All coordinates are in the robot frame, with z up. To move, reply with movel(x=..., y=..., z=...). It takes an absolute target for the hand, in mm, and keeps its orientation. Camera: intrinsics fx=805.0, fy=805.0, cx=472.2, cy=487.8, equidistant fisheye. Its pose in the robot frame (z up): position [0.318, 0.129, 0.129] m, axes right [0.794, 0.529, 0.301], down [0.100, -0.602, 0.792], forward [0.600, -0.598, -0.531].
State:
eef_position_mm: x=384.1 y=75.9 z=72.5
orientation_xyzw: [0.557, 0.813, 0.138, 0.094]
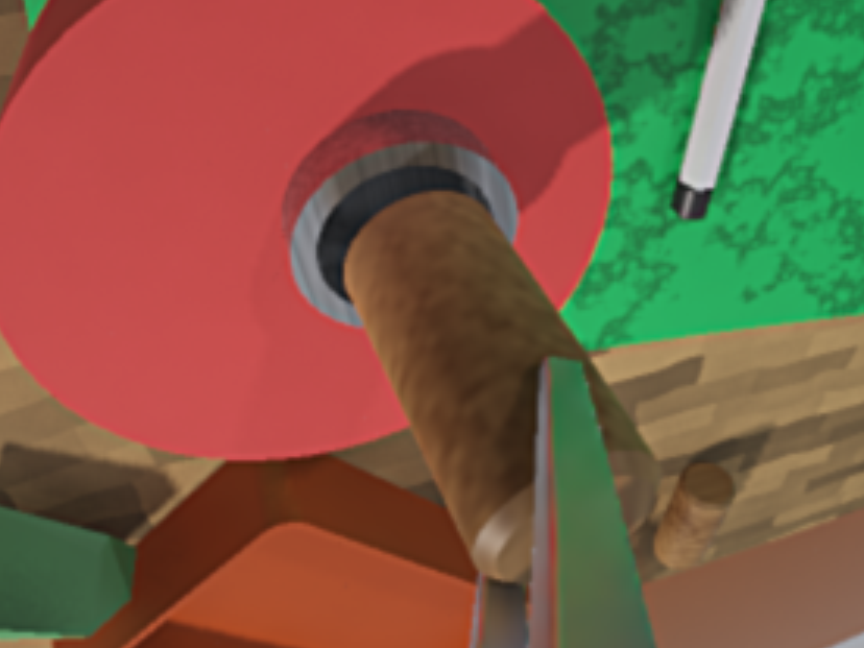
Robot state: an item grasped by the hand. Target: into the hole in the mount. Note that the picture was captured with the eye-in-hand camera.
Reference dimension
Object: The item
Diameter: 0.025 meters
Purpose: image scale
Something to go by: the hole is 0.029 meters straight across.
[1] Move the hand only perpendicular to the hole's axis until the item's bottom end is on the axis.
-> movel(x=383.4, y=75.1, z=72.5)
